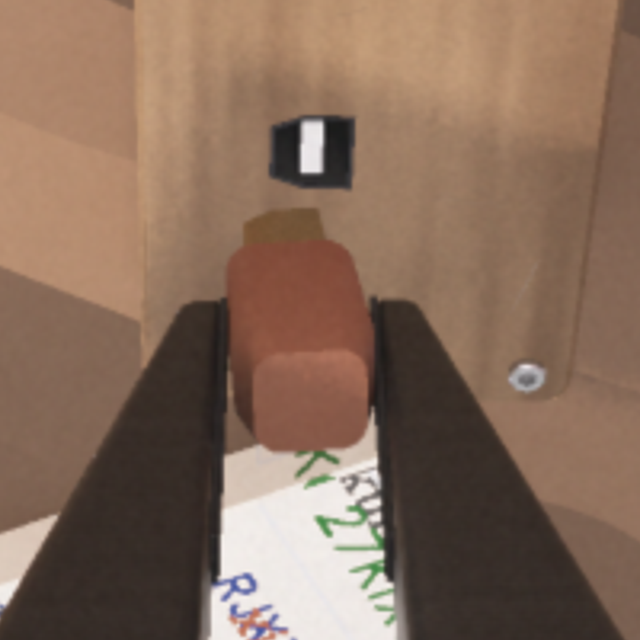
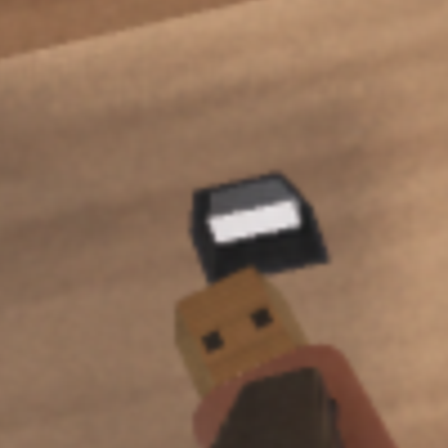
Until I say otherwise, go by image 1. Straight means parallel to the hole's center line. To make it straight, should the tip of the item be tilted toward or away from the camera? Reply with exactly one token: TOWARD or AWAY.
TOWARD
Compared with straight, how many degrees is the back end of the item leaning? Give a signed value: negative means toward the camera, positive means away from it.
-19°
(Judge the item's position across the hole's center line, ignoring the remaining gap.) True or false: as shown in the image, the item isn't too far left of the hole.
False
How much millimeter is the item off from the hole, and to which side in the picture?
3.2 mm to the left
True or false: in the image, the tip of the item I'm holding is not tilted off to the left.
False
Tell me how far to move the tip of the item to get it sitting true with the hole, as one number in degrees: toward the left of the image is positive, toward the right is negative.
-4°
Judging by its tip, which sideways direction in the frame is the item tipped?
Left
